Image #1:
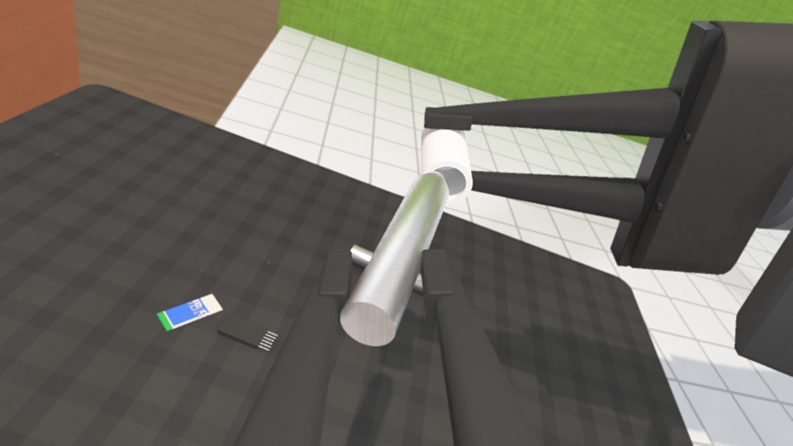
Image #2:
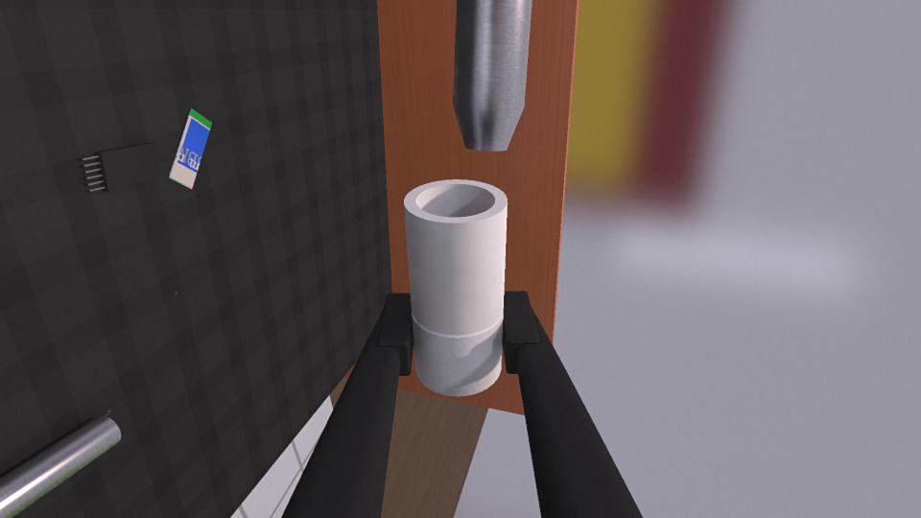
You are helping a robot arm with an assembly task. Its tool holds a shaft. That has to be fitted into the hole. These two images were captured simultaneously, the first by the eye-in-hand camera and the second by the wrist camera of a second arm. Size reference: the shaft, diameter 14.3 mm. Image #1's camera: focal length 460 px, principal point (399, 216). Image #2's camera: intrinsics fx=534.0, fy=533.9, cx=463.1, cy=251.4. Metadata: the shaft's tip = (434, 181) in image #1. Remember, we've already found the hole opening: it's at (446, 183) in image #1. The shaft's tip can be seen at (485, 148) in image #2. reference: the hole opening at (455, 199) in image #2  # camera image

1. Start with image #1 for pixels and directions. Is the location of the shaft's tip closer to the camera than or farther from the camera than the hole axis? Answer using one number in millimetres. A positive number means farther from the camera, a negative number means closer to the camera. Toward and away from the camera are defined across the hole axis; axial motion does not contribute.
-6.9

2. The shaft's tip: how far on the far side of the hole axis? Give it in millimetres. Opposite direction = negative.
-6.9

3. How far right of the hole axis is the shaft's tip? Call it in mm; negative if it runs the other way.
-4.5

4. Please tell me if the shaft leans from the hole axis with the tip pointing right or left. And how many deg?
13° right

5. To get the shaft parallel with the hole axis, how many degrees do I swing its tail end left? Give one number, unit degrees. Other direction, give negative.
-13

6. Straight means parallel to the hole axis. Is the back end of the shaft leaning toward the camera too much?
Yes

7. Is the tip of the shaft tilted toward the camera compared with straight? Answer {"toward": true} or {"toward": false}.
{"toward": false}
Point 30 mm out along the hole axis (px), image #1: (449, 227)
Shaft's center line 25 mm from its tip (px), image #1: (419, 213)
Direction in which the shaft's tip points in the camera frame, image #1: [0.27, -0.50, 0.82]
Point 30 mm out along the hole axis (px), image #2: (453, 44)
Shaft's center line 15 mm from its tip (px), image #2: (490, 71)
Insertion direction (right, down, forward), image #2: [0.01, 0.86, 0.50]
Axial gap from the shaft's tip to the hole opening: 8.9 mm
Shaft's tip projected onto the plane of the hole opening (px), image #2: (485, 188)
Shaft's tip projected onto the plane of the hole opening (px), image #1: (434, 169)
